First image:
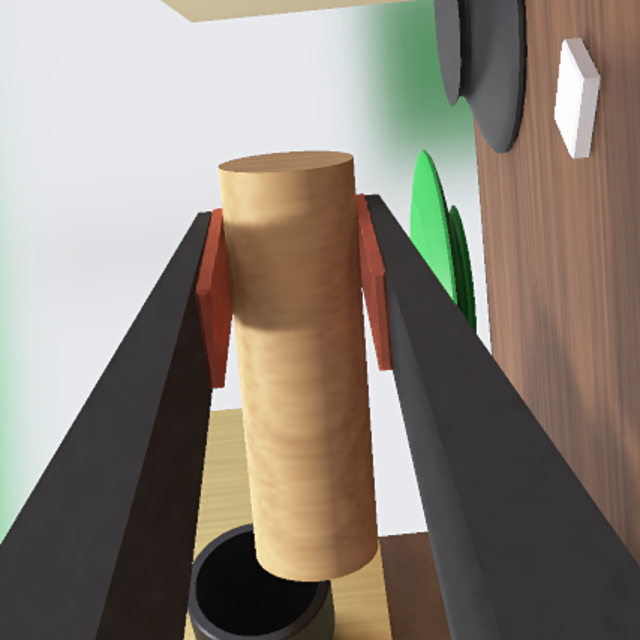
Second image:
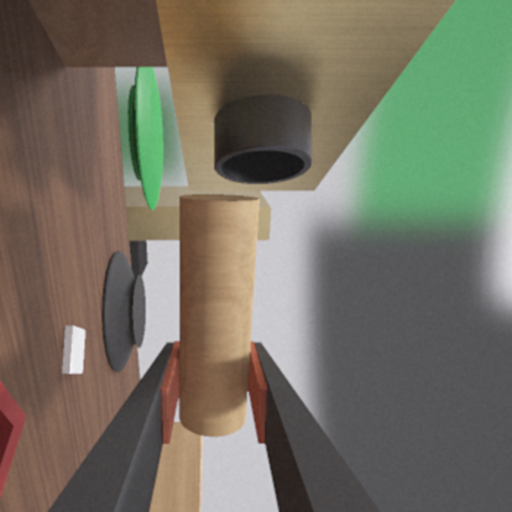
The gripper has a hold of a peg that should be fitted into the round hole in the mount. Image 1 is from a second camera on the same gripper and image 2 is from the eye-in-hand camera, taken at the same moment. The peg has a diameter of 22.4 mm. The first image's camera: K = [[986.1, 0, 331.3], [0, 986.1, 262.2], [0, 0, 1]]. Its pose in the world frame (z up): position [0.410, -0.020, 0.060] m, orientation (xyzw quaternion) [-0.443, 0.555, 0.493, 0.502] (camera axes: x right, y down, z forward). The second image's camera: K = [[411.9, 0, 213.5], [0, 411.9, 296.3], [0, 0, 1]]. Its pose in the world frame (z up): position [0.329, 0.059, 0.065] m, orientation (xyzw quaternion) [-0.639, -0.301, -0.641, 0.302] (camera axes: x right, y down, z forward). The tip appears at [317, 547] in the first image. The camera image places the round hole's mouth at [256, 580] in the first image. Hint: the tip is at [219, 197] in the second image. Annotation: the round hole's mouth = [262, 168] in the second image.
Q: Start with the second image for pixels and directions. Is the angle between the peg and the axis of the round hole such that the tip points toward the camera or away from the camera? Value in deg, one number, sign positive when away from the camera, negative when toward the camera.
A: -23
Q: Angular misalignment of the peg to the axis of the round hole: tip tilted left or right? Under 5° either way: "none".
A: none
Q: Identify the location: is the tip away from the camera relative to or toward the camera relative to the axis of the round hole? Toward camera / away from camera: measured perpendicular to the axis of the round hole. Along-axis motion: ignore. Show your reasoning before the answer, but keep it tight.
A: The second image: tip at [219, 197], round hole at [262, 168]
The first image: tip at [317, 547], round hole at [256, 580]
Let g be the gap along the axis, d the offset away from the second image's camera, and s the offset to the right in the second image
s ≈ -12.1 mm
In the second image it looks 7.3 mm out along the axis: 0.93 g + 0.37 d + 0.02 s = 7.3
In the first image it looks 3.2 mm out along the axis: 0.59 g + 0.81 d + 0.07 s = 3.2
Solving: g = 8.6 mm, d = -1.3 mm
Answer: toward
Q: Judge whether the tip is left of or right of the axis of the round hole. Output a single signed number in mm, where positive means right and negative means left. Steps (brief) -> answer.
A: Tip at [219, 197], round hole at [262, 168]
Gap along the axis ≈ 8.6 mm
Pushed straight in, it lands at [219, 167]
Its miss has a component of 43.0 px left
Scale that way ≈ 3.55 px/mm
Offset = 43.0 / 3.55 = 12.1 mm
Answer: -12.1
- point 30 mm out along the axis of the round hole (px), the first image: [235, 474]
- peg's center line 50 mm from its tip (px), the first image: [296, 284]
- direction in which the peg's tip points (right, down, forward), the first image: [0.07, 0.97, 0.25]
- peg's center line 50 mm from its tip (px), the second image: [214, 358]
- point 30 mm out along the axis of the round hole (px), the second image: [263, 273]
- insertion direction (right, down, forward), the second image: [0.00, -1.00, 0.08]
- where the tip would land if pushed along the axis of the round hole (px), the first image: [321, 575]
